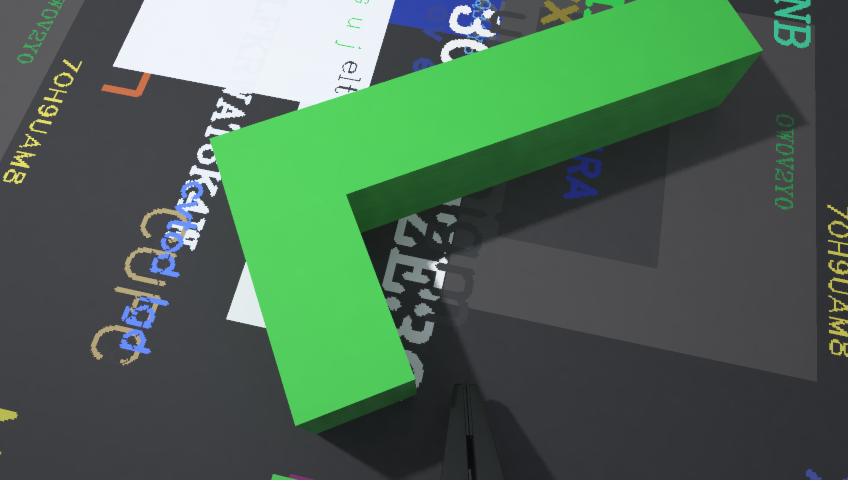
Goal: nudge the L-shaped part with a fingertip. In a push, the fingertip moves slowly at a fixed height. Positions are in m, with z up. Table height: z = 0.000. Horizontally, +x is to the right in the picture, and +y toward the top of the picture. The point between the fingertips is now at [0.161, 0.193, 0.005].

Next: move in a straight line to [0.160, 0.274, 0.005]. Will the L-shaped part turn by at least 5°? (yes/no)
no
